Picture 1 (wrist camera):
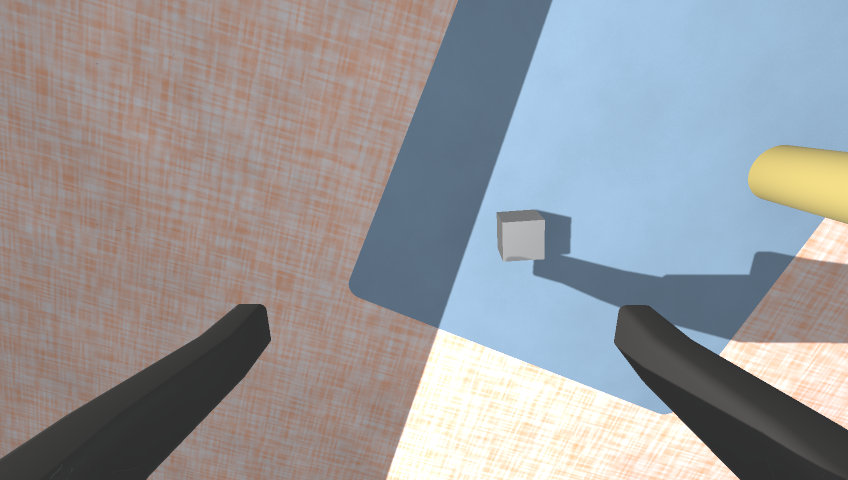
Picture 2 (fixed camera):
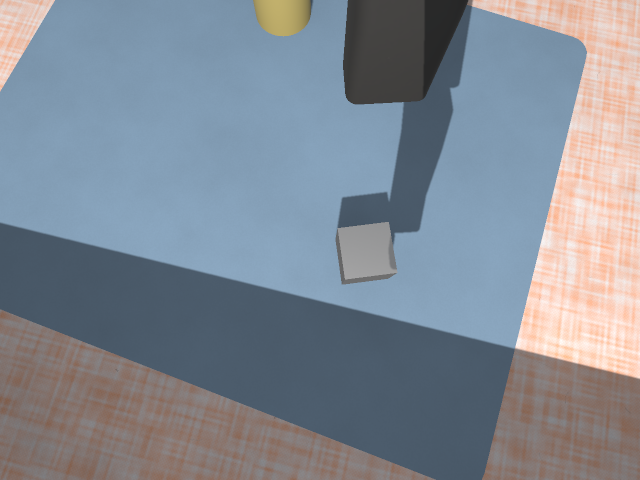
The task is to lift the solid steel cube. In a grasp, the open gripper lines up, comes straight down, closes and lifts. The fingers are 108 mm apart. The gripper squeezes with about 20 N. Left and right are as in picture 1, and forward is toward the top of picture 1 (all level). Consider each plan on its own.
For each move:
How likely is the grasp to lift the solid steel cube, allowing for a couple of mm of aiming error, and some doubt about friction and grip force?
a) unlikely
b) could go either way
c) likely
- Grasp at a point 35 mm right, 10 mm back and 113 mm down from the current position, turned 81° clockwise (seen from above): b
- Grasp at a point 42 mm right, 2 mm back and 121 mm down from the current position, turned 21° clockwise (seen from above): c
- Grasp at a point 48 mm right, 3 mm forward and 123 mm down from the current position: c
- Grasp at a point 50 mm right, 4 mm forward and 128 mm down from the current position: c
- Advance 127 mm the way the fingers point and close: a
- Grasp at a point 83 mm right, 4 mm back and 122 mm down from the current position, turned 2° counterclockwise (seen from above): c
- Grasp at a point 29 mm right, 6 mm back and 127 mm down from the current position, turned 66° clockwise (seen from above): a
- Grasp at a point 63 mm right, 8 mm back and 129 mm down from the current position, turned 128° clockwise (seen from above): a
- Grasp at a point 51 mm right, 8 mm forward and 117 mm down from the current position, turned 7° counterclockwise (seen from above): a
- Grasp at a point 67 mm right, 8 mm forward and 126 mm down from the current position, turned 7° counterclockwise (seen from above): a
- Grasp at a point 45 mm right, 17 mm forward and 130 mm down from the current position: a
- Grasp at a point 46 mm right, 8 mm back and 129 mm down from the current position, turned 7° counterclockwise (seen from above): c
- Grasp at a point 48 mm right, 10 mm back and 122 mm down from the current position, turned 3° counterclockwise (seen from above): c
